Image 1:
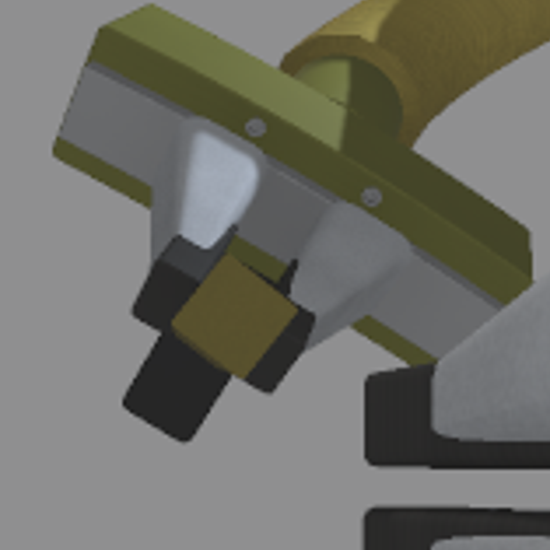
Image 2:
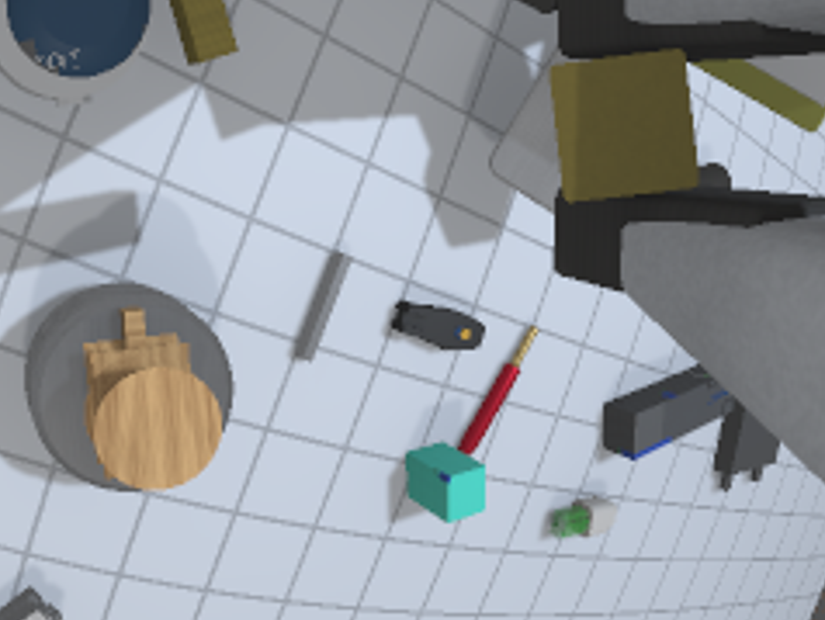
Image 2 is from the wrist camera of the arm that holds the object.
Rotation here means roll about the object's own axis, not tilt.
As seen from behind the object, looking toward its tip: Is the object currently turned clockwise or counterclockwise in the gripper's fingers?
Counterclockwise
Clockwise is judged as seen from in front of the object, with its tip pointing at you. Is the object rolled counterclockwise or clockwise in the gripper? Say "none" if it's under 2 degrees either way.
Clockwise
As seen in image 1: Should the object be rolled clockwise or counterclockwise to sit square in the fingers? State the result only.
Counterclockwise
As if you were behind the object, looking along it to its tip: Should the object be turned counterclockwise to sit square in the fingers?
No
